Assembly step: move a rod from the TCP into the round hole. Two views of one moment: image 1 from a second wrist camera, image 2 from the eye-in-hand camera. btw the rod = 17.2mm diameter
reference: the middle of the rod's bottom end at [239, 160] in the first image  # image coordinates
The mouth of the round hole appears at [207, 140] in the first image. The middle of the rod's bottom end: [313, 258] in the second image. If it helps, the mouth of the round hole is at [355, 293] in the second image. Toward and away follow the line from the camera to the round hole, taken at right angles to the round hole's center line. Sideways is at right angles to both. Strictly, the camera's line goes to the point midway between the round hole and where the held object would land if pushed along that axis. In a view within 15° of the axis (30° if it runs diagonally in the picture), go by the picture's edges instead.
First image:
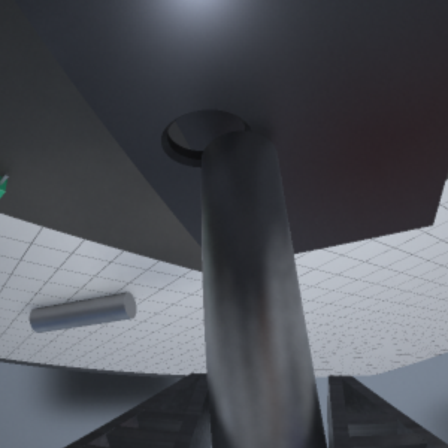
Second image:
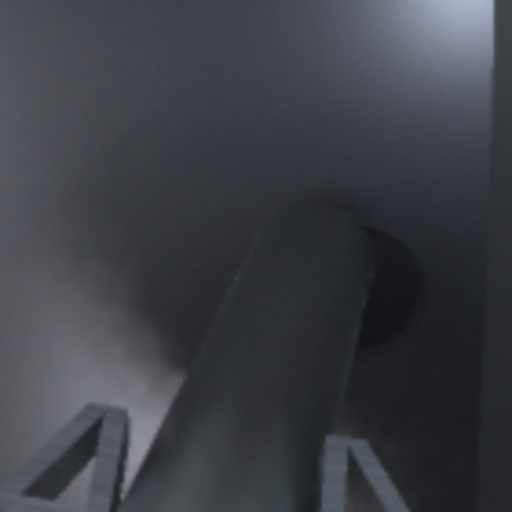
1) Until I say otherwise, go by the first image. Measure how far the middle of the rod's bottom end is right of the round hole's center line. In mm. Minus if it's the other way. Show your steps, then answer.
Tip at [239, 160], round hole at [207, 140]
Gap along the axis ≈ 3.0 mm
Pushed straight in, it lands at [238, 149]
Its miss has a component of 30.7 px right
Scale that way ≈ 4.45 px/mm
Offset = 30.7 / 4.45 = 6.9 mm
Answer: 6.9
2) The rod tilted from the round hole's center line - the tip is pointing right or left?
right
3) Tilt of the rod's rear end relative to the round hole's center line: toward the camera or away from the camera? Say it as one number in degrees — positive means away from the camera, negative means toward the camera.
-11
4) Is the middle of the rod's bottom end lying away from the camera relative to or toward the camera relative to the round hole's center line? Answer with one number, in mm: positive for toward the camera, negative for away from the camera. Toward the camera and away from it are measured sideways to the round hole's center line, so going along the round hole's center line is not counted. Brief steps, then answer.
The first image: tip at [239, 160], round hole at [207, 140]
The second image: tip at [313, 258], round hole at [355, 293]
Let g be the gap along the axis, d the offset away from the first image's camera, and s the offset to the right in the first image
s ≈ 6.9 mm
In the first image it looks 4.8 mm out along the axis: 0.78 g + 0.62 d - 0.03 s = 4.8
In the second image it looks -2.6 mm out along the axis: 0.29 g - 0.95 d + 0.09 s = -2.6
Solving: g = 3.0 mm, d = 4.3 mm
Answer: -4.3
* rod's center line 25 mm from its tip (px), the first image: [247, 250]
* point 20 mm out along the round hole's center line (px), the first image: [212, 220]
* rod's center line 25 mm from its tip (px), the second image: [281, 346]
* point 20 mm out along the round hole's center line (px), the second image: [339, 336]
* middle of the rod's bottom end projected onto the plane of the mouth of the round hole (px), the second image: [316, 253]
